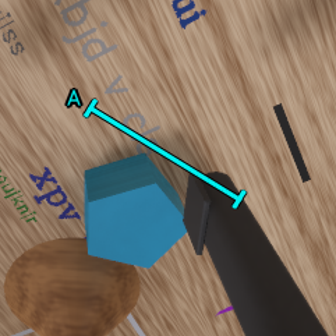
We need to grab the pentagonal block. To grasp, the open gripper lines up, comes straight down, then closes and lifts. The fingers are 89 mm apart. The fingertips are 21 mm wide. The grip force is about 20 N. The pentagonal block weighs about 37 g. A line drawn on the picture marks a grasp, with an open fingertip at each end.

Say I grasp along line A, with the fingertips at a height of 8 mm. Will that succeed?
No.
